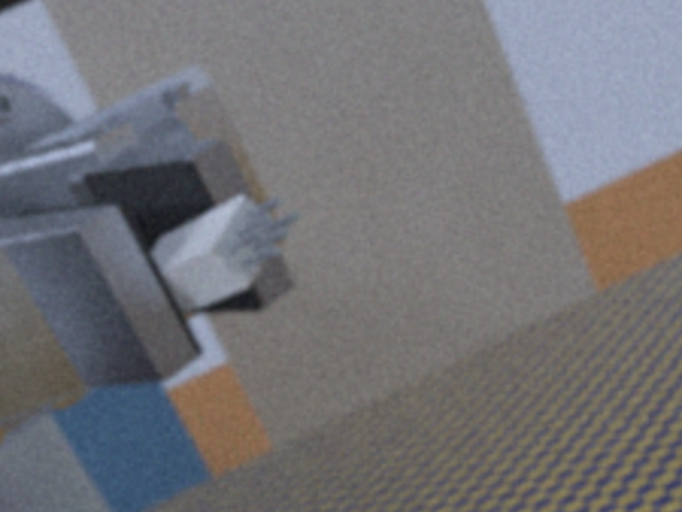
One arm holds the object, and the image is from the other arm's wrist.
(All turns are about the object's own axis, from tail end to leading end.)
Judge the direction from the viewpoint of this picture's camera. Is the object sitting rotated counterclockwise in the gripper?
Yes
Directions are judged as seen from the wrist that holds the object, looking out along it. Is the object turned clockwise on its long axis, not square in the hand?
Yes
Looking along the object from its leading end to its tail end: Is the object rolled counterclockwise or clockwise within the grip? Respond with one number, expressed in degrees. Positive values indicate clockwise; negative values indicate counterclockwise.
-20
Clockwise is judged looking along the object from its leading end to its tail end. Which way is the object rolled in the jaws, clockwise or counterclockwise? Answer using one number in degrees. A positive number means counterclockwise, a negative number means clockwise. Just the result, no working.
20
